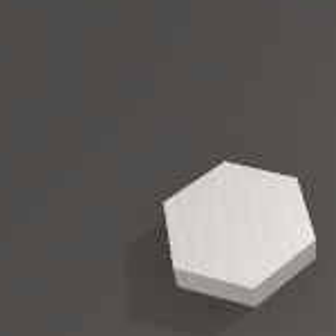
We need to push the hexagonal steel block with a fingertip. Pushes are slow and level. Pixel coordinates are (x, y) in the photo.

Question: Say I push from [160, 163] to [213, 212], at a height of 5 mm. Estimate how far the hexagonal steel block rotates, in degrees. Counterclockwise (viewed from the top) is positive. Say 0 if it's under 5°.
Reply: 0
